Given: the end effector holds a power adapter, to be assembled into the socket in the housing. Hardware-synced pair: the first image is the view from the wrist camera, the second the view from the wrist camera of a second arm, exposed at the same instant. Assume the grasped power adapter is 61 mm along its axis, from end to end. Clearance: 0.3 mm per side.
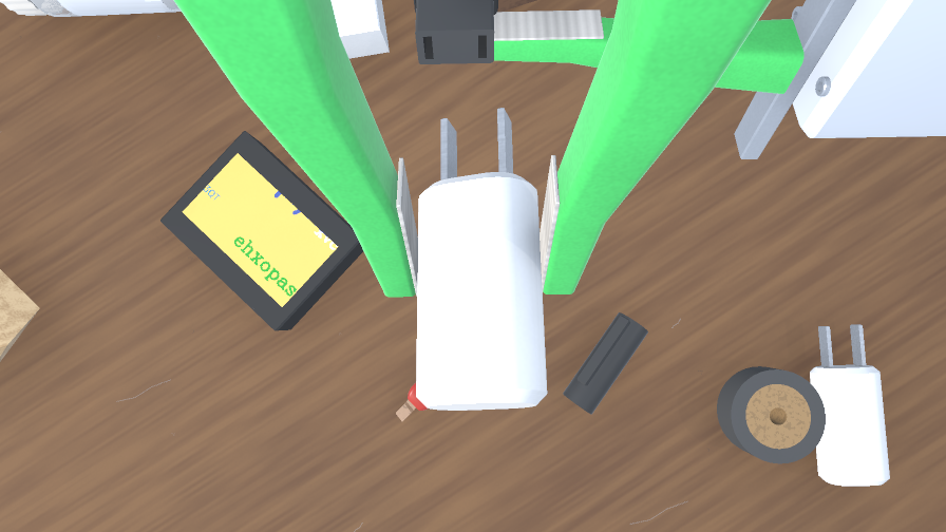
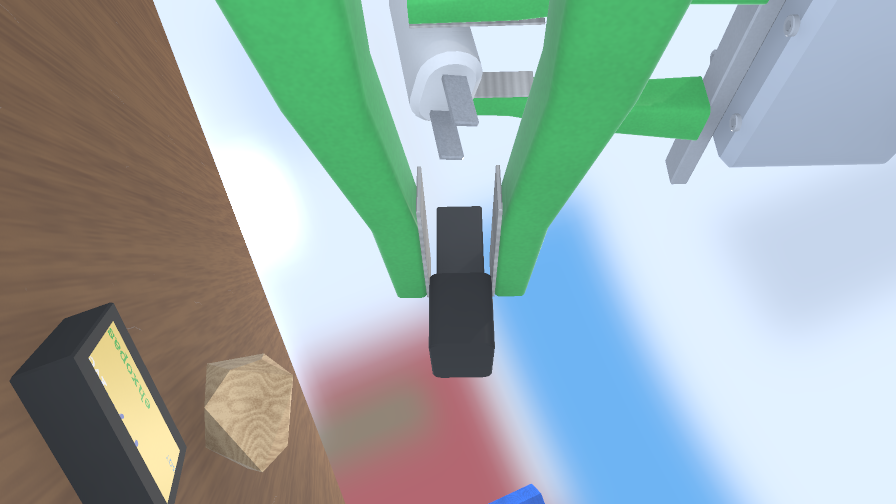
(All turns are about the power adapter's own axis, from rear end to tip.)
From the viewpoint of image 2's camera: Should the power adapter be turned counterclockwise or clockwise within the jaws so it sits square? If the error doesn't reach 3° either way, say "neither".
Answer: Counterclockwise
